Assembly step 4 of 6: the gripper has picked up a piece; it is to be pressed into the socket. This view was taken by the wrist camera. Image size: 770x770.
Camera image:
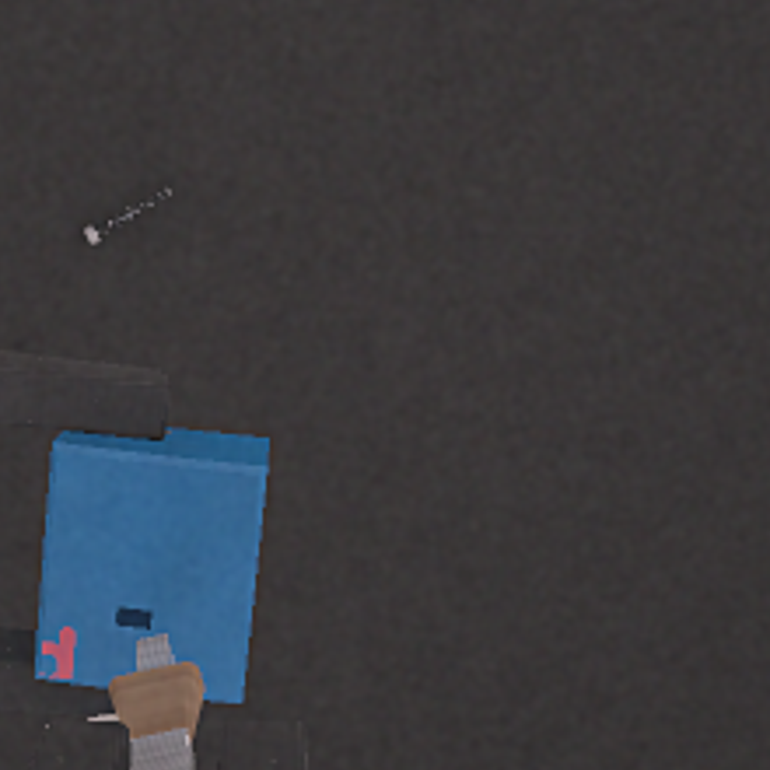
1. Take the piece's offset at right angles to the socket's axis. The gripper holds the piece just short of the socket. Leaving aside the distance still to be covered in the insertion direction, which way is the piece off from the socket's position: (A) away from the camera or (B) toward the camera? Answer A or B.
A
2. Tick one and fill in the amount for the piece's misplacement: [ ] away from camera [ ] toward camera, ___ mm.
Away from camera, 0.9 mm
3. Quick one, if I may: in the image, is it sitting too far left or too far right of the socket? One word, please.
right
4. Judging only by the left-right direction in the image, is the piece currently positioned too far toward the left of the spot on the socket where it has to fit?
No
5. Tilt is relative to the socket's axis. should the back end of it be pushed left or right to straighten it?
left
